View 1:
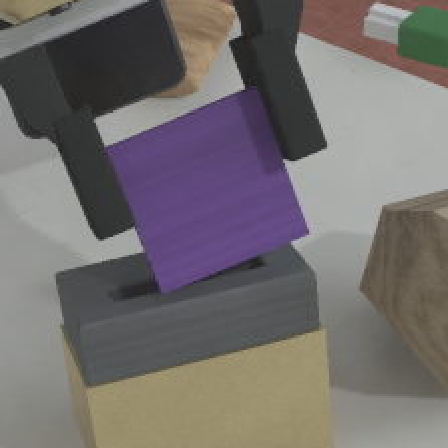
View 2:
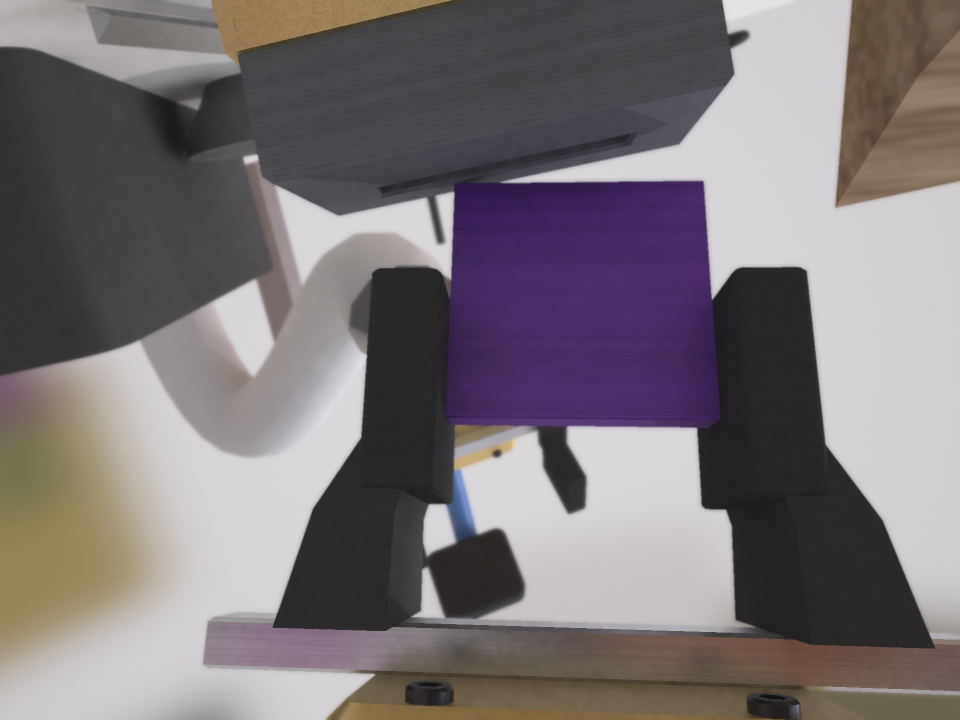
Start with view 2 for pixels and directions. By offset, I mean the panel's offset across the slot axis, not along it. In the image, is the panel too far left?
No

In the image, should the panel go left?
Yes

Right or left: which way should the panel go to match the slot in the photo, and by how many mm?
Left, 10 mm

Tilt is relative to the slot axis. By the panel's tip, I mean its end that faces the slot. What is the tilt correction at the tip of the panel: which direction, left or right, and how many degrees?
Left, 9°

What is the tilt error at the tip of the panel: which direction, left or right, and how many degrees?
Right, 9°

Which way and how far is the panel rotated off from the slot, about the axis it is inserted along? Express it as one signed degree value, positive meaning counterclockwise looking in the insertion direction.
-3°

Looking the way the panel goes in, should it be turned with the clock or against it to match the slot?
Against it

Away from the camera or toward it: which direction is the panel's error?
Away from the camera.

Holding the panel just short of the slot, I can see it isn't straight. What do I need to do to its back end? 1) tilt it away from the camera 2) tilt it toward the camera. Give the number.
1

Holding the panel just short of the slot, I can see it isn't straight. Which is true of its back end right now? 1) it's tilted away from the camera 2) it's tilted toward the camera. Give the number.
2

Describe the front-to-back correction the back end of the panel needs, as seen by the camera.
Leaning away from the camera
